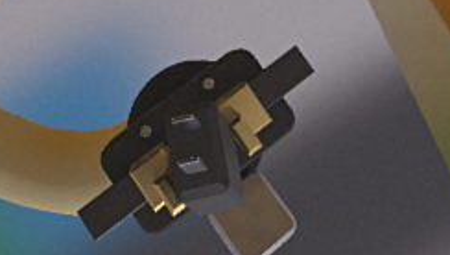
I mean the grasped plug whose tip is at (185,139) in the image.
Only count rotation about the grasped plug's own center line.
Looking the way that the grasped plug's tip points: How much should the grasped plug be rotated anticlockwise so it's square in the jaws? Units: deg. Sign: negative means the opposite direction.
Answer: -24.8
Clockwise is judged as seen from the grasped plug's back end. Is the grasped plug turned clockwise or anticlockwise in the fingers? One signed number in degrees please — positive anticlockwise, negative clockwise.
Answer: 24.8
